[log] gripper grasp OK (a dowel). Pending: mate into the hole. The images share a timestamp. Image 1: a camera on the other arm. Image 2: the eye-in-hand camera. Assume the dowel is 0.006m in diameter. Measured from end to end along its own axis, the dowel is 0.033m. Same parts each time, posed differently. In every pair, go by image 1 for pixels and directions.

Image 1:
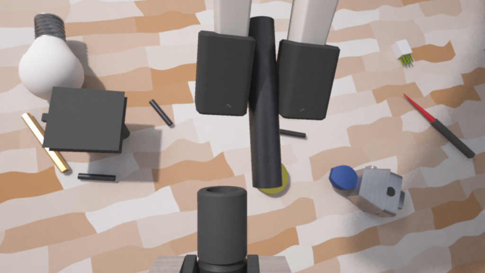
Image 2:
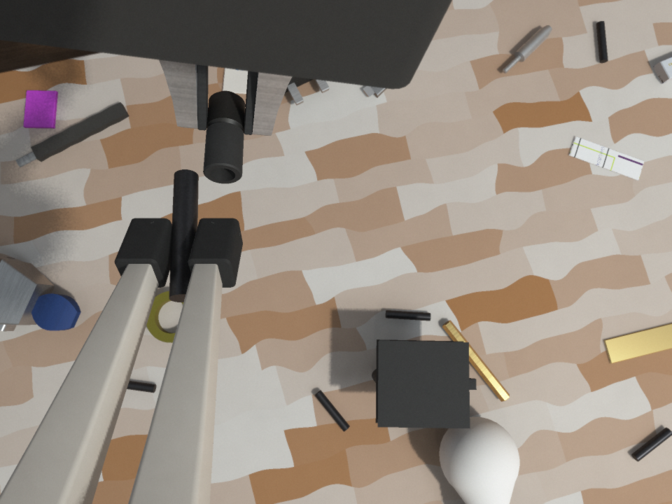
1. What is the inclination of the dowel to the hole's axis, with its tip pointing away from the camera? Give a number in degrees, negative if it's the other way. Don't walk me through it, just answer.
1

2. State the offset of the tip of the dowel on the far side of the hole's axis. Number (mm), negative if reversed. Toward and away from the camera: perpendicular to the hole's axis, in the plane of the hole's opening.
1

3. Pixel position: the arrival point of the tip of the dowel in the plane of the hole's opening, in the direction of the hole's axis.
(267, 188)

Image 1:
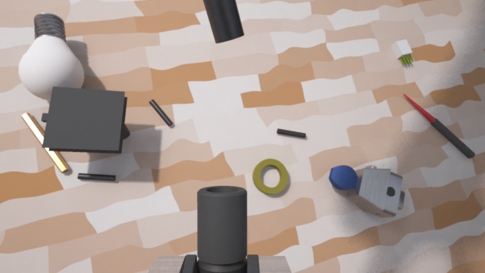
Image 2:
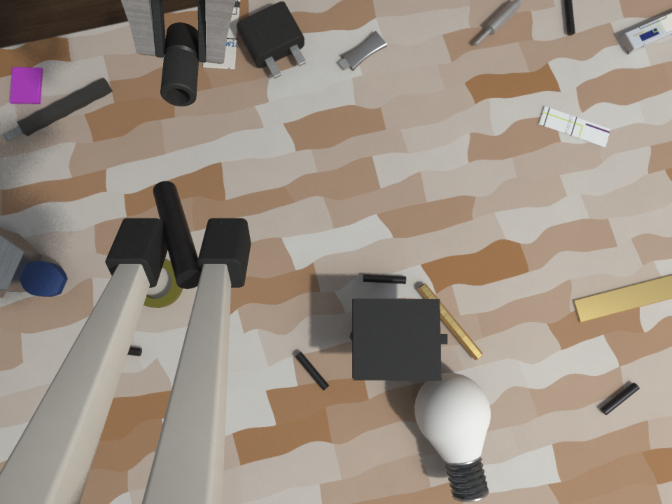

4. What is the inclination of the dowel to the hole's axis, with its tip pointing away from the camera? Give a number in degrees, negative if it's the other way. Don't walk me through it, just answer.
23

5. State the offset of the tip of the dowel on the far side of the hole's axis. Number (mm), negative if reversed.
1

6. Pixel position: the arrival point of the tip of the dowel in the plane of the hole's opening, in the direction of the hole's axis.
(230, 188)

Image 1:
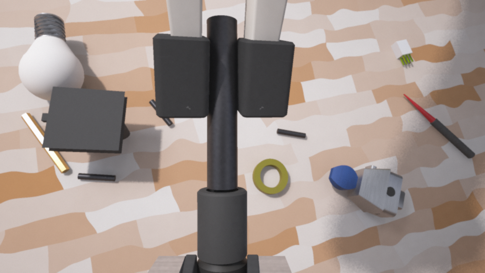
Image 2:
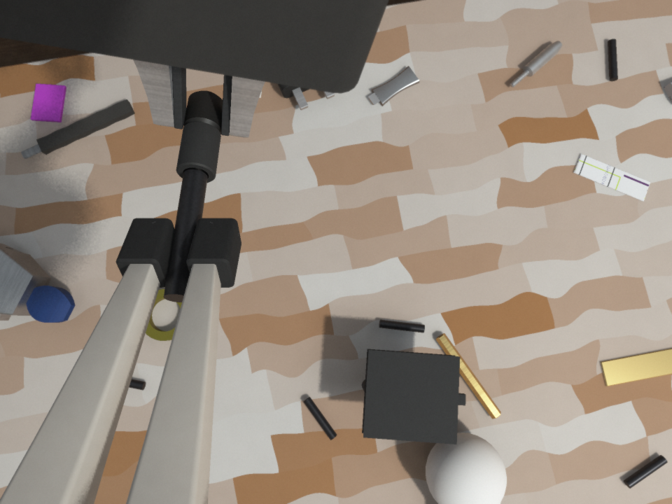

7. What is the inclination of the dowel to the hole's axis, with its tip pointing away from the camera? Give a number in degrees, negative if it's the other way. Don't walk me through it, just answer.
0

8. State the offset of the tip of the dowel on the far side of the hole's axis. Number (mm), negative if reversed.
0

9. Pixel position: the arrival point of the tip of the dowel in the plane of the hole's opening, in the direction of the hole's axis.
(222, 189)

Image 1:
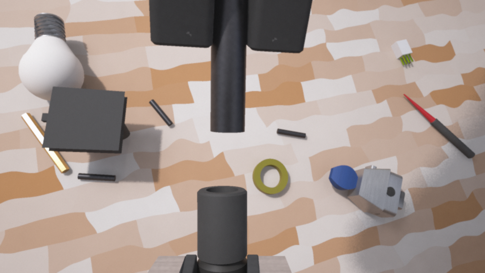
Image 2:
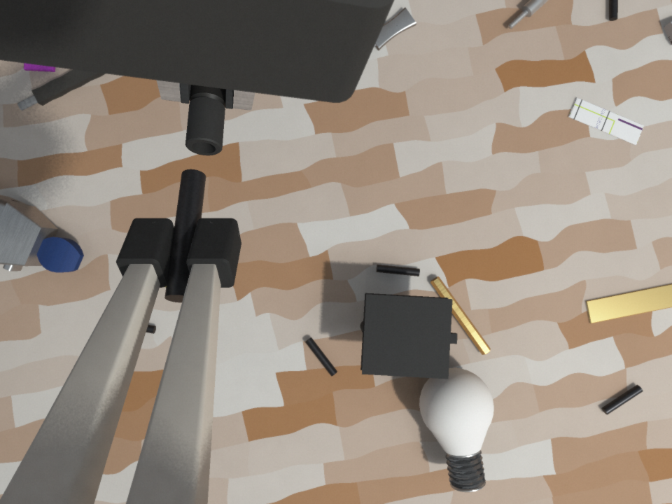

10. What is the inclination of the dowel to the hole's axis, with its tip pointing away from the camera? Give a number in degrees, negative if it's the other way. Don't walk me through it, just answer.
6

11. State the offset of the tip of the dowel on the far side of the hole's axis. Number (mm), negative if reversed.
-7

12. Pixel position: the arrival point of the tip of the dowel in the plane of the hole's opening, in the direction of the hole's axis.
(227, 196)

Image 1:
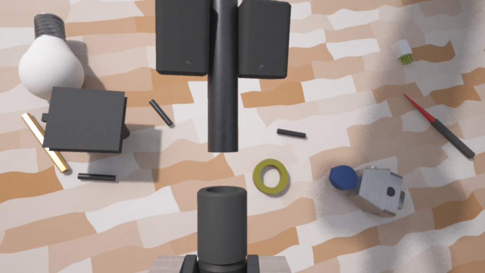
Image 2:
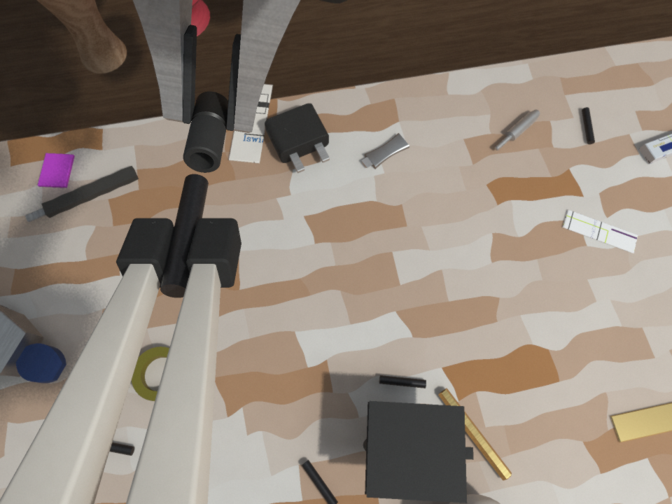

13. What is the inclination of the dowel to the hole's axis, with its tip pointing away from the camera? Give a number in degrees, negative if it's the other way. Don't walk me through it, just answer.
0

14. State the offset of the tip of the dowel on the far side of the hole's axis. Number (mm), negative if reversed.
0

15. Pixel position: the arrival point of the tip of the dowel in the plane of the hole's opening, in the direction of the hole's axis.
(223, 189)

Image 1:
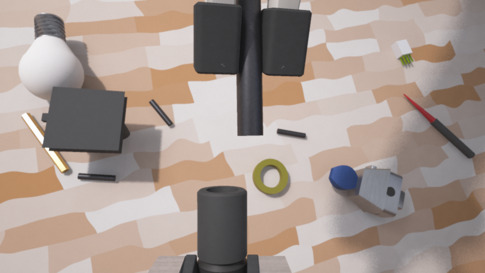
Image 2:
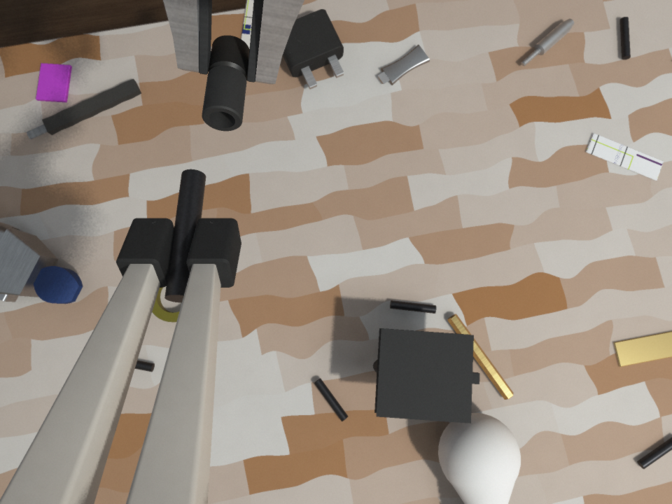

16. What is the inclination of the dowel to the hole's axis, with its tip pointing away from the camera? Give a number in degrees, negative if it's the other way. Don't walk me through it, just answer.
0

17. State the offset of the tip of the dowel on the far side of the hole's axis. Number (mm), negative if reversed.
10

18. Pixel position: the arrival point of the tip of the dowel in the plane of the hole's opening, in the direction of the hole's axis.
(250, 181)
